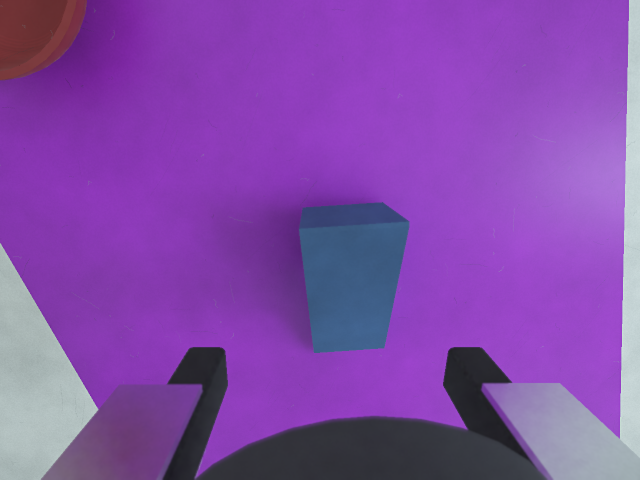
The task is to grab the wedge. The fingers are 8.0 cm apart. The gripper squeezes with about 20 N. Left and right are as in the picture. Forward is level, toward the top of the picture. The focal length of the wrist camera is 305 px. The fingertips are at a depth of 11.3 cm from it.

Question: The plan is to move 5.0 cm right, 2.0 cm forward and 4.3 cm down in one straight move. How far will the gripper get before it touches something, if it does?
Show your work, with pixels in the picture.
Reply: Path of the gripper's tip: [336, 364] to [431, 268]
Height above the table: 6.7 cm to 2.4 cm
After 5.0 cm, a finger hits the wedge at [304, 275].
Answer: About 5.0 cm
